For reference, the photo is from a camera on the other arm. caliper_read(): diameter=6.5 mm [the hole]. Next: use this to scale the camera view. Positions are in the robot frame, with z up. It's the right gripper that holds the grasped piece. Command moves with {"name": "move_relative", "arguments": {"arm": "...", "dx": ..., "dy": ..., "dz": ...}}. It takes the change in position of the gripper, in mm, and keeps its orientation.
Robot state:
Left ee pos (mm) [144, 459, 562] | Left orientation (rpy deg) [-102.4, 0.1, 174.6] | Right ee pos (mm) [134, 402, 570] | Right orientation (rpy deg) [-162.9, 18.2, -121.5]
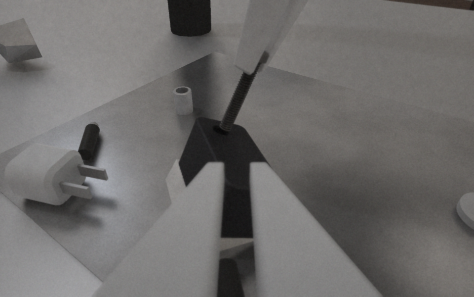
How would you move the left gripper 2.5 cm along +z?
{"name": "move_relative", "arguments": {"arm": "left", "dx": 0, "dy": 0, "dz": 25}}
